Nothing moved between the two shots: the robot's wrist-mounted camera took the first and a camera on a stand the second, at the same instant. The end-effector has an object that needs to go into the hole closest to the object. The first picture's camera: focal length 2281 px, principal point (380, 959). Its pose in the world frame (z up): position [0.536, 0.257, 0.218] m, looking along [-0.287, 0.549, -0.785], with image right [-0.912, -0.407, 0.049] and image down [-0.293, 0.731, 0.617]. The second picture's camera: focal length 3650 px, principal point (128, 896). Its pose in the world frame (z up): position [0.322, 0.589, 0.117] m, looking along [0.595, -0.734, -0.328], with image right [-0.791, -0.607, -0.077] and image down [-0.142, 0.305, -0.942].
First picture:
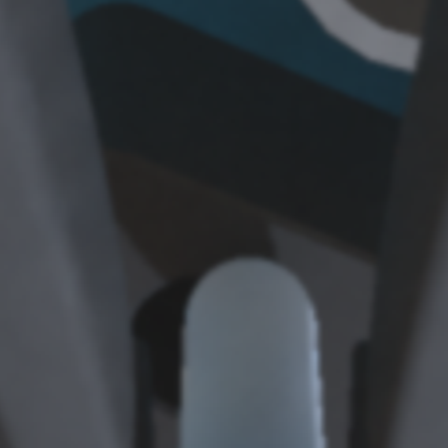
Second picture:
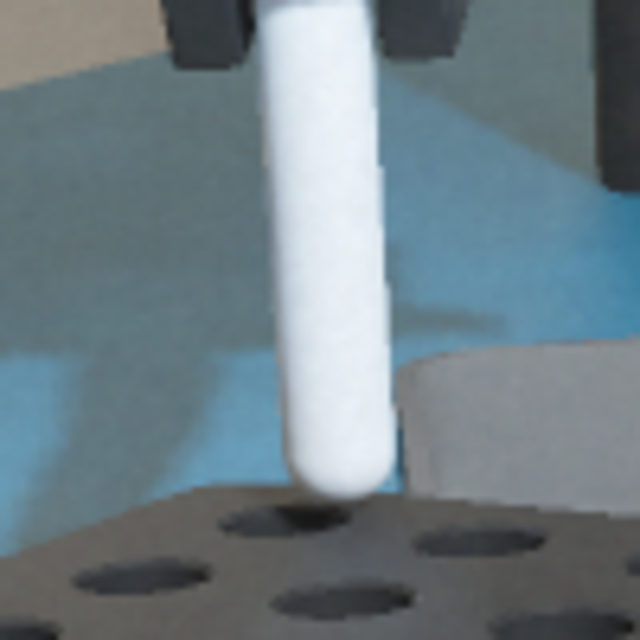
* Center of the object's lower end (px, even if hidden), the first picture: (250, 301)
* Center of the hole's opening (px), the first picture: (196, 349)
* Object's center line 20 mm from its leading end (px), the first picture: (251, 407)
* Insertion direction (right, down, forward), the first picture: [-0.05, -0.62, 0.79]
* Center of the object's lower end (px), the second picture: (341, 502)
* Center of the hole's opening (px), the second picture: (283, 520)
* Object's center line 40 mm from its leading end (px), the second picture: (315, 54)
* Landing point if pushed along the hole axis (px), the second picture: (341, 508)
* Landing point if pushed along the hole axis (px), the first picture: (250, 298)
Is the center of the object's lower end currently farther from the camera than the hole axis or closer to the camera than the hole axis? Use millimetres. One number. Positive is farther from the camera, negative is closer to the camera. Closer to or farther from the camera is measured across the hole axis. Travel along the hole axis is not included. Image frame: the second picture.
+3.2
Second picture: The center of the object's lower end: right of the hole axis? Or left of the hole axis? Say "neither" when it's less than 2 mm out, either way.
Right
